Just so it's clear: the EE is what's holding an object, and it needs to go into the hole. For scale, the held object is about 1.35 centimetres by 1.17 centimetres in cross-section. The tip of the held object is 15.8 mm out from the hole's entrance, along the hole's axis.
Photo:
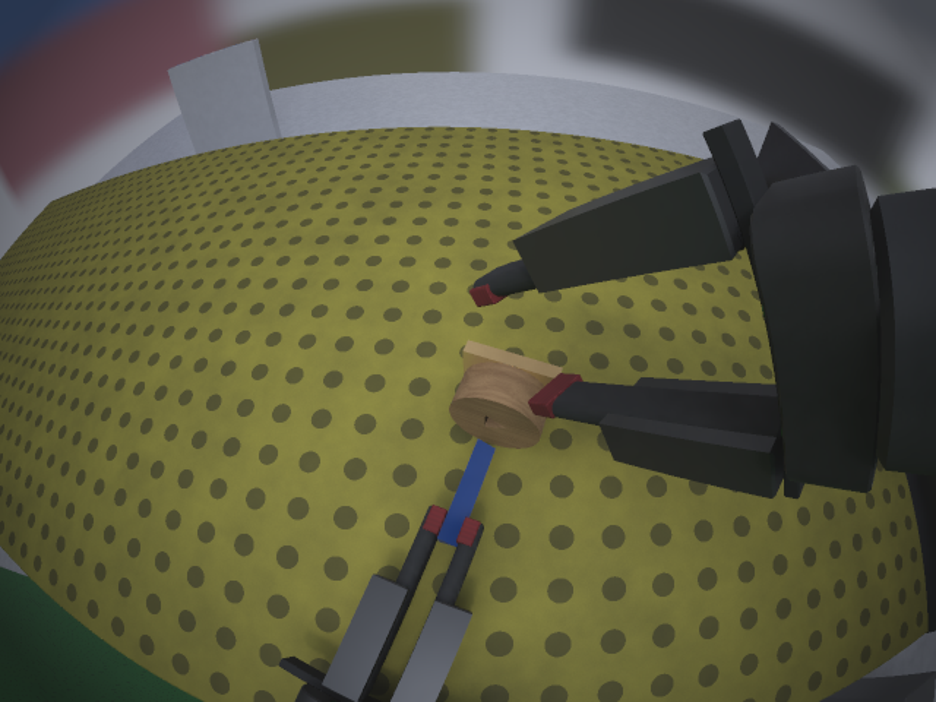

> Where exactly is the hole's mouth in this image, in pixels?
(491, 423)
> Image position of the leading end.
(483, 444)
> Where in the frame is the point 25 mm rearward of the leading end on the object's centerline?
(469, 480)
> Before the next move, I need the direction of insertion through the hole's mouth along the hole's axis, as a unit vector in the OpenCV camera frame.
[0.35, -0.75, 0.55]
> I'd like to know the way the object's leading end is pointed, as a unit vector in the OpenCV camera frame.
[0.35, -0.75, 0.56]
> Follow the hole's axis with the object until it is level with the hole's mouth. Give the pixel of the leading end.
(491, 423)
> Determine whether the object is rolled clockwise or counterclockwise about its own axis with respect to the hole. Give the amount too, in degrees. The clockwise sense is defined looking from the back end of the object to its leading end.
Hard to tell from this view: probably between 8° clockwise and 23° counterclockwise. I'd look again from closer, or from another side.
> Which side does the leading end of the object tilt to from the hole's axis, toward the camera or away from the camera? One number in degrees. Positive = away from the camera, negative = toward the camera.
0
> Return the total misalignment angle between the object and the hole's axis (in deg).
0
